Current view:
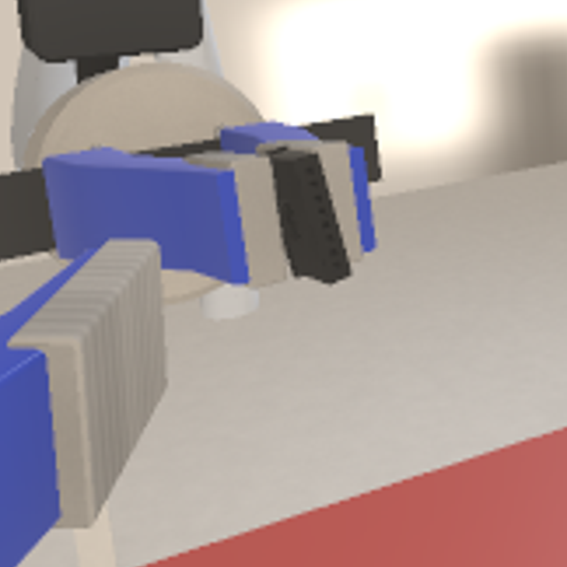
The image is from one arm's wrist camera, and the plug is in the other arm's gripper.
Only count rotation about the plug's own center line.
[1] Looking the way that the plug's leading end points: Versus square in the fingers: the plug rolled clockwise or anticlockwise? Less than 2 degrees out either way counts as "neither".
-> Clockwise

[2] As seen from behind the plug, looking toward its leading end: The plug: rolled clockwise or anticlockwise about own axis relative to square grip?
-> Clockwise

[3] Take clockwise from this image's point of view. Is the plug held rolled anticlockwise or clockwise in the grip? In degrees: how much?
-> 8 degrees anticlockwise

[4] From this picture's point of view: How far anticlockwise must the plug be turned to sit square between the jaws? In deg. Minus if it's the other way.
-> -8
